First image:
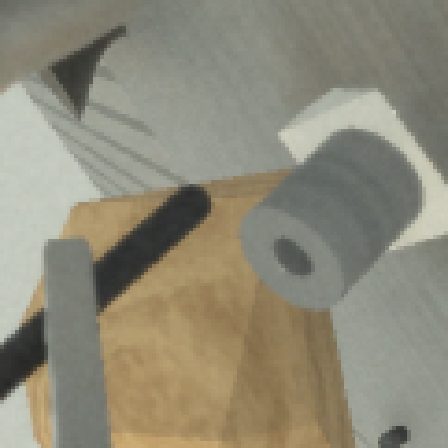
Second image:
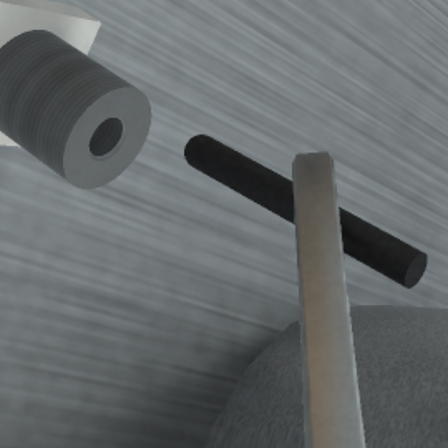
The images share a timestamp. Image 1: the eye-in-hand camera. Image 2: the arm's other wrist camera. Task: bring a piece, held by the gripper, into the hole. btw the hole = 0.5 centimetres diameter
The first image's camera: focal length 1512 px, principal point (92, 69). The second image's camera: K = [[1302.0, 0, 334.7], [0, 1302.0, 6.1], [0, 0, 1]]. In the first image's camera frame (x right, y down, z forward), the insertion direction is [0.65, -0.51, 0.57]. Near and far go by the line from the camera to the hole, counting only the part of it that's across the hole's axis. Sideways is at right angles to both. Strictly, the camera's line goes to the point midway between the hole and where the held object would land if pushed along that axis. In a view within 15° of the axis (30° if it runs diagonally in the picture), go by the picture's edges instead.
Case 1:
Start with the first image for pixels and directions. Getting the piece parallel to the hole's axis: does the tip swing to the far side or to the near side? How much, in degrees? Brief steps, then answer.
Tip at (204, 193)
20 mm back along its center line: (70, 311)
If it were straight, that would be at (77, 308)
The difference has a component of 7.0 px to the far side
At about 4.98 px/mm, that's 7.0 / 4.98 = 1.4 mm
Its tail end leans asin(1.4 / 20) = 4° that way, so its tip points to the near side
Final answer: Far side, 4°
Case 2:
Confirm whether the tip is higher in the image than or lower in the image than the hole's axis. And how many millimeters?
Higher, 11.0 mm
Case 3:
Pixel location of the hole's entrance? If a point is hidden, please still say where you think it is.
(290, 259)
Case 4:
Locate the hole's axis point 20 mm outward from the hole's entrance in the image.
(170, 379)
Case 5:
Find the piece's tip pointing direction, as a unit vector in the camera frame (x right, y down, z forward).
[0.68, -0.53, 0.51]
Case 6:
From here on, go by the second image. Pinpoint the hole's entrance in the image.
(108, 138)
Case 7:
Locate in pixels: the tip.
(189, 145)
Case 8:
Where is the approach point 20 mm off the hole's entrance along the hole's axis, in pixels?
(232, 225)
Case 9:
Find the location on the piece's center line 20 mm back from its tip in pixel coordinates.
(317, 216)
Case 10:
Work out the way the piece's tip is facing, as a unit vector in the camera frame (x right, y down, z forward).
[-0.78, -0.34, 0.53]
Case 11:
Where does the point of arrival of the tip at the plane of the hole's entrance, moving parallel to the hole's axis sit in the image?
(172, 134)
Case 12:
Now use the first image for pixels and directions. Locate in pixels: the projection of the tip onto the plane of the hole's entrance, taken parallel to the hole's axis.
(221, 177)
